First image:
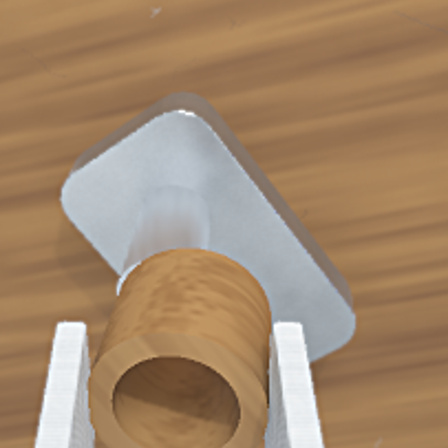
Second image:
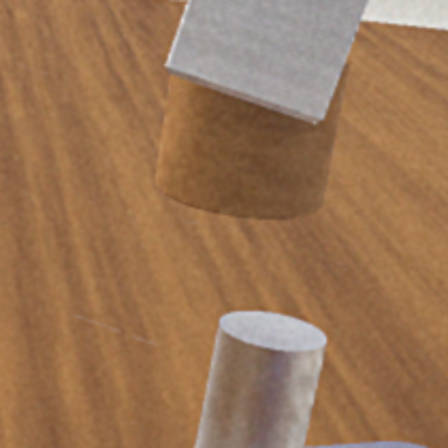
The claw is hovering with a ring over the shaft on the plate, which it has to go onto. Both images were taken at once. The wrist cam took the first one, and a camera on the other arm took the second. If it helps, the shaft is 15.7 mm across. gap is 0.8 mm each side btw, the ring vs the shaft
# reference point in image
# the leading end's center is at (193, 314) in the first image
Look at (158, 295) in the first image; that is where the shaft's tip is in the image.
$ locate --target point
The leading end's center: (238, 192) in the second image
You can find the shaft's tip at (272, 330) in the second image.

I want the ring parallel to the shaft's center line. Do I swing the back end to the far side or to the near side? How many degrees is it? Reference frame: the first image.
far side, 1°
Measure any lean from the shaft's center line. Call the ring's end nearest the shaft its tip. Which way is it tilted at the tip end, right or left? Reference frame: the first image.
right
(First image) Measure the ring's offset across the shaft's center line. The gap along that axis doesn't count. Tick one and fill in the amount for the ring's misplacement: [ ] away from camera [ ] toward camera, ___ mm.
Toward camera, 10 mm
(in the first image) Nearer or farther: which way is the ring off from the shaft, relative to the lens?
Nearer
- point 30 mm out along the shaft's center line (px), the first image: (135, 411)
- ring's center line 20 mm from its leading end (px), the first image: (177, 400)
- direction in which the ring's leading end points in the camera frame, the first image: [0.13, -0.40, 0.91]
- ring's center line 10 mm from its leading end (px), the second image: (249, 126)
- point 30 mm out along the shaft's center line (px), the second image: (313, 130)
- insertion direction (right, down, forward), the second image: [-0.11, 0.91, 0.40]
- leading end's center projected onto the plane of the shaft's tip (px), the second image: (217, 302)
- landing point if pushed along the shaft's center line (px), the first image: (200, 256)
